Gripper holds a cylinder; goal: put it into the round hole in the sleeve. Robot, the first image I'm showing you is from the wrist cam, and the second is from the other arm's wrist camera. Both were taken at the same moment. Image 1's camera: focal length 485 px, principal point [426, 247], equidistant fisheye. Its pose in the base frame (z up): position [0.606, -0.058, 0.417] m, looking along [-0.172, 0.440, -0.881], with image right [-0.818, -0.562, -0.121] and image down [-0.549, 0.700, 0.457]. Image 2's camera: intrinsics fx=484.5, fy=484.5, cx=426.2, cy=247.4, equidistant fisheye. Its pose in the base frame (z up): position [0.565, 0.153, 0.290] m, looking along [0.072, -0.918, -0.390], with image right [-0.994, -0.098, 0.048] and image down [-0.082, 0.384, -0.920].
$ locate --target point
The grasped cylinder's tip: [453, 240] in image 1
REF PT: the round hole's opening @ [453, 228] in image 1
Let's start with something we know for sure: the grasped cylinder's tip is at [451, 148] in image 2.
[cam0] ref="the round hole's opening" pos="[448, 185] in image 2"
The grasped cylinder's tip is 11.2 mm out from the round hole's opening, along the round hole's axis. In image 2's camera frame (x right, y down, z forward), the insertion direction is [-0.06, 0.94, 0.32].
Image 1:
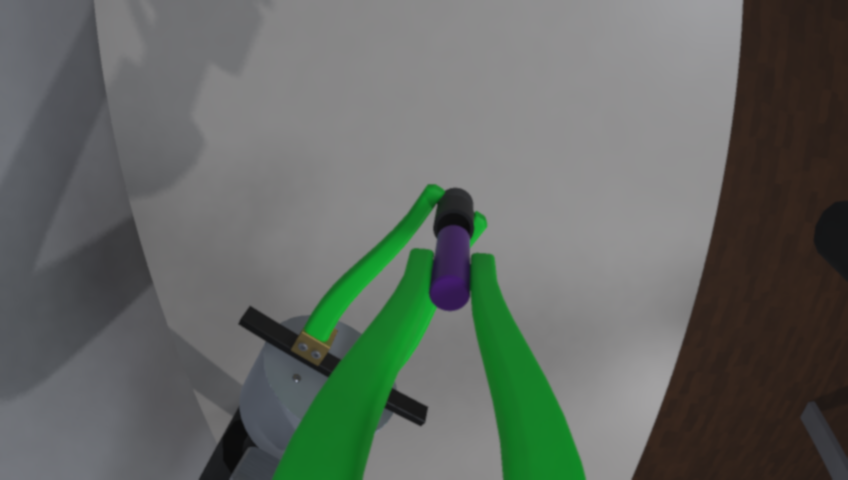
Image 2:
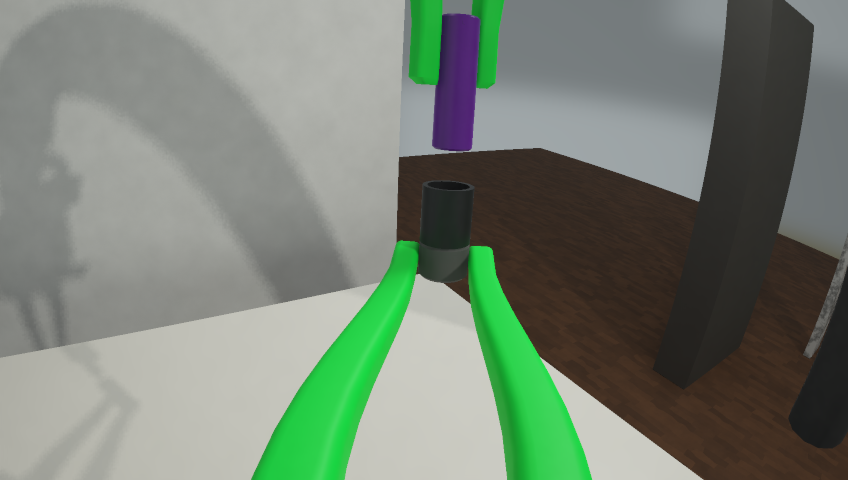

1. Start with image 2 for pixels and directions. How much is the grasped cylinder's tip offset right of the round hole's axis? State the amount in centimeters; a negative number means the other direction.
0.02
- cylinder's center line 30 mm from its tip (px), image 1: [450, 279]
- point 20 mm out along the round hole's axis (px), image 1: [451, 250]
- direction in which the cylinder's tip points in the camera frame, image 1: [0.08, -0.41, 0.91]
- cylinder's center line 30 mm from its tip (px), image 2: [458, 48]
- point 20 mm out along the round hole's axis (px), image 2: [452, 119]
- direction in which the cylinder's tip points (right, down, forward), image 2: [-0.06, 0.94, 0.32]
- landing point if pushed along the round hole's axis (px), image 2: [449, 185]
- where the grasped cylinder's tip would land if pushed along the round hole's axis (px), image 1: [454, 228]
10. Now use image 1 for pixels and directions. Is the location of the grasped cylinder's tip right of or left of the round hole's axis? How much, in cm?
right, 0.03 cm
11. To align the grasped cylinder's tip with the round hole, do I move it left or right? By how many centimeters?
left, 0.03 cm
